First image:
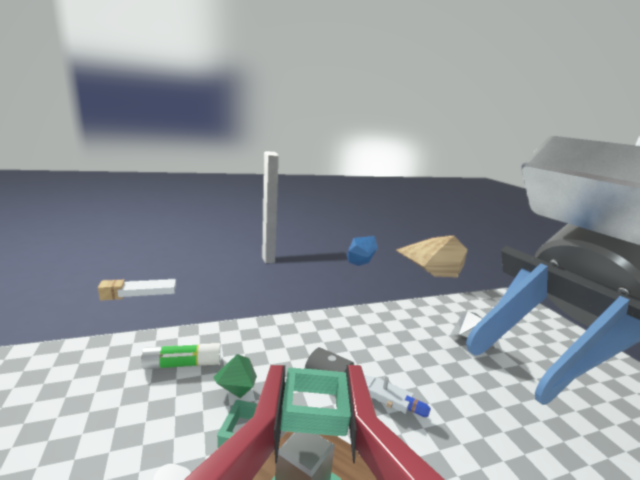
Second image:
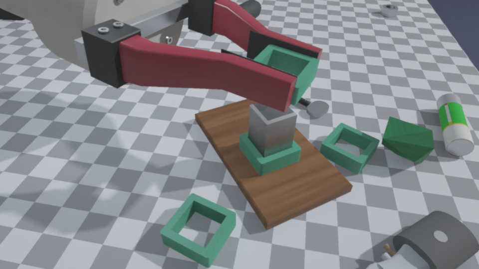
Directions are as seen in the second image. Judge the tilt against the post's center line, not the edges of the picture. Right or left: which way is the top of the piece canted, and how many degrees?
Right, 2 degrees

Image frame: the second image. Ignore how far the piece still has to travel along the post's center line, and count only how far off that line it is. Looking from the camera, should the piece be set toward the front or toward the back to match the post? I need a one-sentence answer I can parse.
It should be set toward the back.

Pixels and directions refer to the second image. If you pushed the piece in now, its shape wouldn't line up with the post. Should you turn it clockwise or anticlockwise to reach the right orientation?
Turn it clockwise.

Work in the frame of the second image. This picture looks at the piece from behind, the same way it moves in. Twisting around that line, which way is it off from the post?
Counterclockwise.

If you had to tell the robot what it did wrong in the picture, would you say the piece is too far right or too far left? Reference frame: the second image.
I'd say it's too far right.

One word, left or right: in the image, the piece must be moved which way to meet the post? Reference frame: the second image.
left

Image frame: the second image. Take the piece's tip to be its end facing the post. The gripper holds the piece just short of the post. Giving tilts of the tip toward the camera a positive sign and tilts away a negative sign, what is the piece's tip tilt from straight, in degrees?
-3°

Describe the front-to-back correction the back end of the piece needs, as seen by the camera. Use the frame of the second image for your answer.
Leaning away from the camera

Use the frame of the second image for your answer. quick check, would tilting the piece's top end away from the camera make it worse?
no
